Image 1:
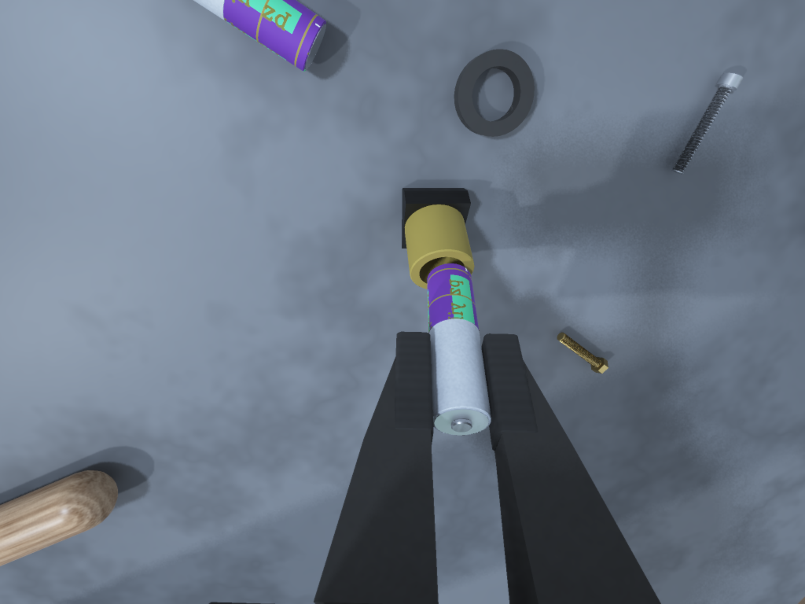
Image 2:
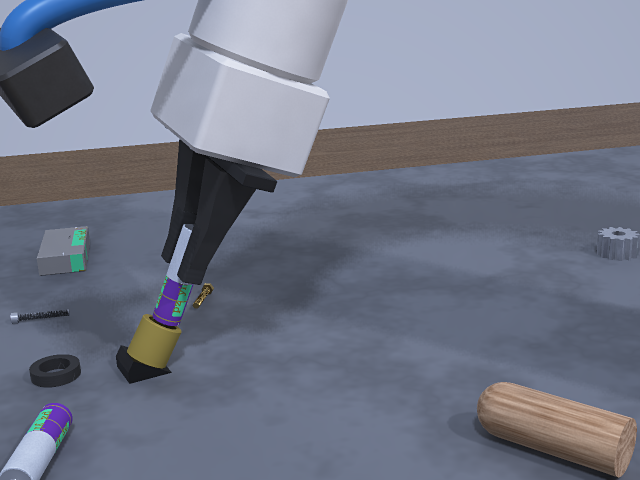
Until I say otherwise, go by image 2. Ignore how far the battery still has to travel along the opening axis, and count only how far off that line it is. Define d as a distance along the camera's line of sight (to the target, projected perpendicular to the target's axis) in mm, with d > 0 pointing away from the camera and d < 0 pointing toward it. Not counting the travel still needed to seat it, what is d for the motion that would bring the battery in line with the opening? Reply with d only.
-3.1

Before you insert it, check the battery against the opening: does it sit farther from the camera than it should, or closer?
Farther

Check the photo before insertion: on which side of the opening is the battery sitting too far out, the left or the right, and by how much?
The right, 0.9 mm

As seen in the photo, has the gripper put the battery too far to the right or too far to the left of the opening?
It has put it too far to the right.

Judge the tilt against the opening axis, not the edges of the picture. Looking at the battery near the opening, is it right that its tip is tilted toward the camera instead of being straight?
No

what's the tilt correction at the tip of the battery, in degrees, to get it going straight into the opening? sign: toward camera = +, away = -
+10°

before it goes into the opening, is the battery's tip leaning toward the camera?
no

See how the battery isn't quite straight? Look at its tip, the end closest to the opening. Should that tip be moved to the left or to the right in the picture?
Left
